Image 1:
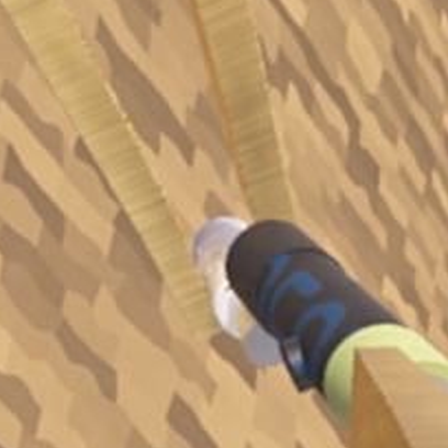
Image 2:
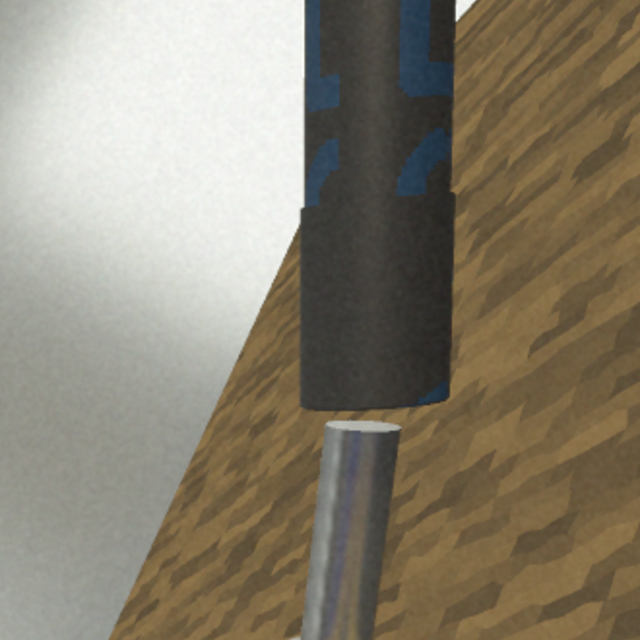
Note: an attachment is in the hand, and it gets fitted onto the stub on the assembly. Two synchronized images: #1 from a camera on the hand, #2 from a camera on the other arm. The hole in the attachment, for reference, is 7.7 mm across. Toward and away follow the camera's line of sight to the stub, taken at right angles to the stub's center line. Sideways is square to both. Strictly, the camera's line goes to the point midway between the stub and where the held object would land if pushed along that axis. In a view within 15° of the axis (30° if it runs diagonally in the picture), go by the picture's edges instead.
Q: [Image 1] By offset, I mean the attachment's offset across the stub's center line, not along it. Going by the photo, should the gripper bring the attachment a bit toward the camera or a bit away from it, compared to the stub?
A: A bit away from the camera, 11.4 mm.
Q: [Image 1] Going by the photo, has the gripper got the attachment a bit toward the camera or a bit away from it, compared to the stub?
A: A bit toward the camera, 11.4 mm.
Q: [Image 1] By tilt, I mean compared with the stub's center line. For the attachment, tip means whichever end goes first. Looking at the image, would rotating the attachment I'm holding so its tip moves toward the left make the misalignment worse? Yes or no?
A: Yes
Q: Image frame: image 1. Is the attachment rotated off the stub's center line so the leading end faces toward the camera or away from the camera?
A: Toward
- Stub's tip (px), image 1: x=270, y=342
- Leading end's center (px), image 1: x=269, y=263
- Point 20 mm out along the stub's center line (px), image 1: x=289, y=382
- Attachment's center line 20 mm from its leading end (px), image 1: x=306, y=301
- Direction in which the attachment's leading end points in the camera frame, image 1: [-0.01, -0.30, 0.96]
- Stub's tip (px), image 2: x=363, y=425
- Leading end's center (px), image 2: x=373, y=403
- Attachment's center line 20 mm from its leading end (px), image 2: x=376, y=170
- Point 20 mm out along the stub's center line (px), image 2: x=389, y=213
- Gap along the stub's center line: 3.8 mm
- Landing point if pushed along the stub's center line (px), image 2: x=367, y=446
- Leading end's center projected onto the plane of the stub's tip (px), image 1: x=266, y=258
